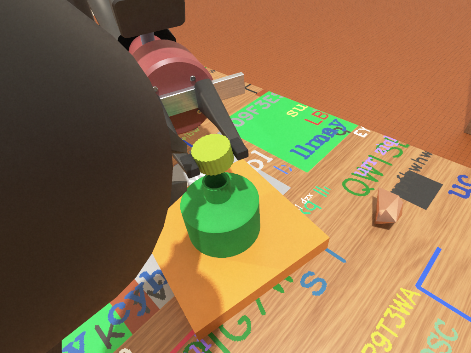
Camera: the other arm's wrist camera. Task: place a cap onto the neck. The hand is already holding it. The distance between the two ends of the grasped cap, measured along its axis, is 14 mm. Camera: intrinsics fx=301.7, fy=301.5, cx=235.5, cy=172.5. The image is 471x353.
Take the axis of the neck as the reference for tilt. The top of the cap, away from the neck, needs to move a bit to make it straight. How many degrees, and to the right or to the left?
7° to the right

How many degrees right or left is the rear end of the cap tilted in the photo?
7° left.

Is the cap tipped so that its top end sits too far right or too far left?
left

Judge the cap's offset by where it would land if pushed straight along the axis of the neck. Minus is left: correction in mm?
-2 mm

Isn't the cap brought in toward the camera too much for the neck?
Yes

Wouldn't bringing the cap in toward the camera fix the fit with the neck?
No
